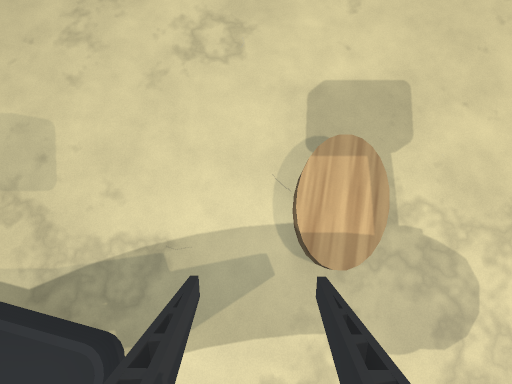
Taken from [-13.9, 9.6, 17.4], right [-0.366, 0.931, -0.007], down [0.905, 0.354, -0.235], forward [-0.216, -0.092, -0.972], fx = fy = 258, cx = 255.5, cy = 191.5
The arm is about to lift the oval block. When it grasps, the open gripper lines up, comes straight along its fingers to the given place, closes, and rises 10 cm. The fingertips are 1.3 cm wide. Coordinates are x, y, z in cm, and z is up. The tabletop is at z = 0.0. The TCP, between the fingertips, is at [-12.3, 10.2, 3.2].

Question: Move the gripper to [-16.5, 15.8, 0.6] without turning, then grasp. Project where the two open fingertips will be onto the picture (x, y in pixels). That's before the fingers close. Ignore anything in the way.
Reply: [315, 251] and [411, 251]

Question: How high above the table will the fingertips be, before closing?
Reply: 0.6 cm

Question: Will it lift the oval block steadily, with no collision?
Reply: No.

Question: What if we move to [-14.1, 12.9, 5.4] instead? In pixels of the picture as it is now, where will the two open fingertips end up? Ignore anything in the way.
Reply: [260, 276] and [397, 277]

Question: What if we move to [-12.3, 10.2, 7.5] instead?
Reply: [173, 300] and [342, 301]

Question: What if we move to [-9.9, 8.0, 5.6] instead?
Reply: [115, 330] and [260, 331]
